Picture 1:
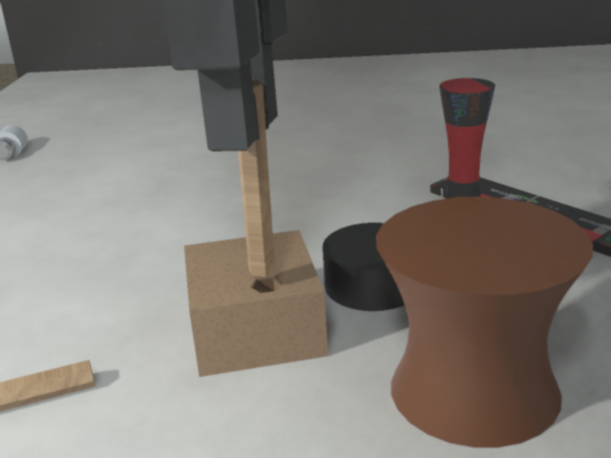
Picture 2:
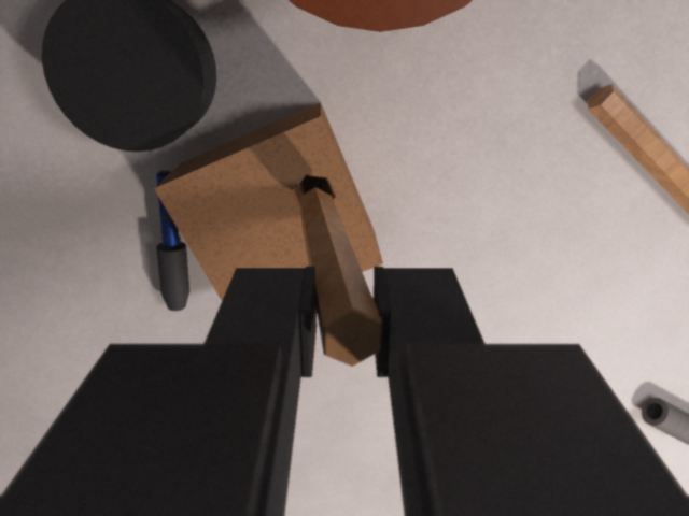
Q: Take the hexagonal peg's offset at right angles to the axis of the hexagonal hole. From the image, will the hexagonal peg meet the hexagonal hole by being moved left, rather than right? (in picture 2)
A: Yes

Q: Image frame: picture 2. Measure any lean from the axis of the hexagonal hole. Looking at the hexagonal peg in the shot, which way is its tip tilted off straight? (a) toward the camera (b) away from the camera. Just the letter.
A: b

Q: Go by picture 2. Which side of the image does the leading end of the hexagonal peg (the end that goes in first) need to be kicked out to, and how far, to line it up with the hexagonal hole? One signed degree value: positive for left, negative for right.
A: -4.7°

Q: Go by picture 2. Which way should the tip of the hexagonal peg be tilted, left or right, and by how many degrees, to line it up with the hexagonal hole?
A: Right, 4.7 degrees

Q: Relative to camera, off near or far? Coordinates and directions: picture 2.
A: Far

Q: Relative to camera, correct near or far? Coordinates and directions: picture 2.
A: Near

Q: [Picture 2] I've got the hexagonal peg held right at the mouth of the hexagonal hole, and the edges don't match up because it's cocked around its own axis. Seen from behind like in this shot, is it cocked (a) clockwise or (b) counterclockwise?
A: a

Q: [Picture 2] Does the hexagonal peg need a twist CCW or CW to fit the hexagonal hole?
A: It needs a 22.4° twist CCW.

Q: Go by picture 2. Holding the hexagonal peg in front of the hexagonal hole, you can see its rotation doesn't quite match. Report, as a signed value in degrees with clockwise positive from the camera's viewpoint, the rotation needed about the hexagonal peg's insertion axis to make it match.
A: -22.4 degrees
